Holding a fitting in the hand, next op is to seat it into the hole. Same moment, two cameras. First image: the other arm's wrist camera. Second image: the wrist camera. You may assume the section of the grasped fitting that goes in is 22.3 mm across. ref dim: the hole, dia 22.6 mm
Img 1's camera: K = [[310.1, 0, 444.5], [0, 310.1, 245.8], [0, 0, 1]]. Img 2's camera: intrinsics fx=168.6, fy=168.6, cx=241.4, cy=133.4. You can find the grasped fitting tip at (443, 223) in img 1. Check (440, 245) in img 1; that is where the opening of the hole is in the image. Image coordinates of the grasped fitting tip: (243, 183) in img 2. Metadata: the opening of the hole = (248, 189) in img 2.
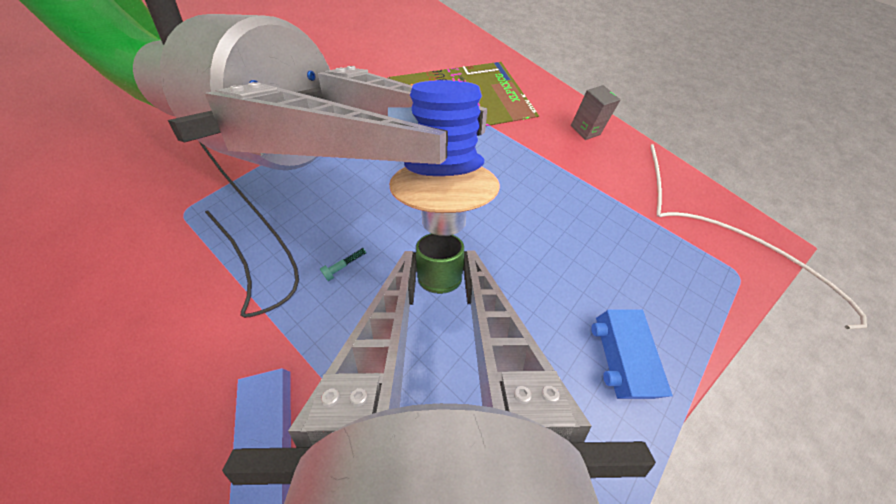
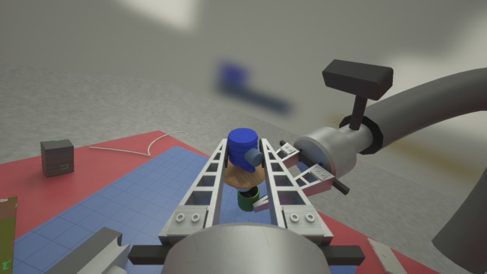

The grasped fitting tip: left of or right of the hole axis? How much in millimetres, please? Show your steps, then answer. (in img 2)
Tip at (243, 183), hole at (248, 189)
Gap along the axis ≈ 10.0 mm
Pushed straight in, it lands at (243, 190)
Its miss has a component of 4.9 px left
Scale that way ≈ 0.88 px/mm
Offset = 4.9 / 0.88 = 5.6 mm
Answer: Left, 5.6 mm
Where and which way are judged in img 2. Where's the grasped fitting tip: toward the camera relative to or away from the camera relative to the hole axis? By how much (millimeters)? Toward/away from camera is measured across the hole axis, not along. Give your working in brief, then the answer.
Img 2: tip at (243, 183), hole at (248, 189)
Img 1: tip at (443, 223), hole at (440, 245)
Let g be the gap along the axis, d the offset away from img 2's camera, and s the offset to the right in img 2
s ≈ -5.6 mm
In img 2 it looks 5.7 mm out along the axis: 0.65 g + 0.76 d + 0.02 s = 5.7
In img 1 it looks 11.2 mm out along the axis: 0.8 g - 0.3 d - 0.52 s = 11.2
Solving: g = 10.0 mm, d = -0.9 mm
Answer: Toward, 0.9 mm
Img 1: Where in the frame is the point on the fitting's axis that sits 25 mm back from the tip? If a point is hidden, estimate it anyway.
(444, 178)
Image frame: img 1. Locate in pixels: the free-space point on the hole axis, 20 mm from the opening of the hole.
(440, 212)
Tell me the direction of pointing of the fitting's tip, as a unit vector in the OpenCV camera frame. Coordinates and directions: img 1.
[-0.01, 0.80, 0.61]
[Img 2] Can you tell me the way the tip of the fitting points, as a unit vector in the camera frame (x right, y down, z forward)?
[0.01, 0.86, 0.52]
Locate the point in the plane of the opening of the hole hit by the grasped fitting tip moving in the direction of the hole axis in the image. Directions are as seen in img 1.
(443, 239)
